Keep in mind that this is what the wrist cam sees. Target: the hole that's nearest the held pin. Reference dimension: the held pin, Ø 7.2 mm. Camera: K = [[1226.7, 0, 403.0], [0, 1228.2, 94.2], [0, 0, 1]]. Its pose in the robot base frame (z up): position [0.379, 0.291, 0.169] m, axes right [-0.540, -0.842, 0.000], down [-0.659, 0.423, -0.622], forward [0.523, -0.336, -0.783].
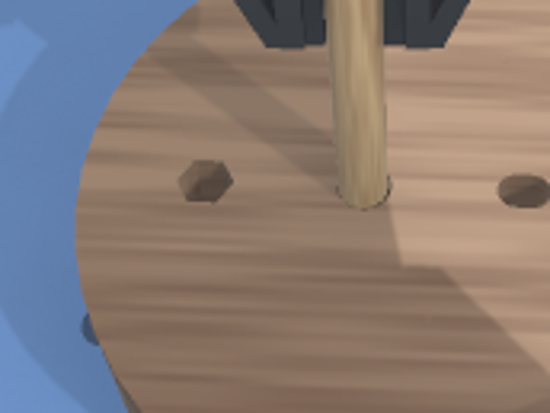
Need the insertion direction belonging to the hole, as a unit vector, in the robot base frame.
[0.00, 0.00, -1.00]
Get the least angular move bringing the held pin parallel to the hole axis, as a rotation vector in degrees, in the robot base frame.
[0, 0, 0]
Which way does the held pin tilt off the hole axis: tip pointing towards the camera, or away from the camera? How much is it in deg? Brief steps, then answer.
If it were straight, the held pin would be seen about 34° from end-on
It's seen about 35° from end-on
Its rear end leans 35 - 34 = 1° away from the camera, so its tip points towards the camera
Final answer: 1° towards
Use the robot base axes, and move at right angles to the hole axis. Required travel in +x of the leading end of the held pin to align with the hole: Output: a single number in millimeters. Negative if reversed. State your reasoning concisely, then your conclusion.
Move right ≈ 0.2 mm, along [-0.49, -0.87, 0.00]
Move away from the camera ≈ 0.3 mm, along [0.87, -0.49, 0.00]
x: 0.2 × -0.49 + 0.3 × 0.87 = 0.2 mm
Final answer: +0.2
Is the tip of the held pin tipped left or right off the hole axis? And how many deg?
0°
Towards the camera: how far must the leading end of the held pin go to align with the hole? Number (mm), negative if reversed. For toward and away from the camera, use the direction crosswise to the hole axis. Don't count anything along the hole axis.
-0.3
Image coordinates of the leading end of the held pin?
x=363, y=187
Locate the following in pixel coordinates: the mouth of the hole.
x=364, y=186
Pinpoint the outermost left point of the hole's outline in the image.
x=337, y=187
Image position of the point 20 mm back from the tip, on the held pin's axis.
x=358, y=101
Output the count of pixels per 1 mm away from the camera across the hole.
5.7
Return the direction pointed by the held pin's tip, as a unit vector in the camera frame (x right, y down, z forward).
[0.00, 0.63, 0.78]
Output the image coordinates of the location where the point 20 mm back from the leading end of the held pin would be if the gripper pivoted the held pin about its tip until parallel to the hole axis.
x=359, y=102
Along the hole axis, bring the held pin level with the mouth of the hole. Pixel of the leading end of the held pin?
x=363, y=188
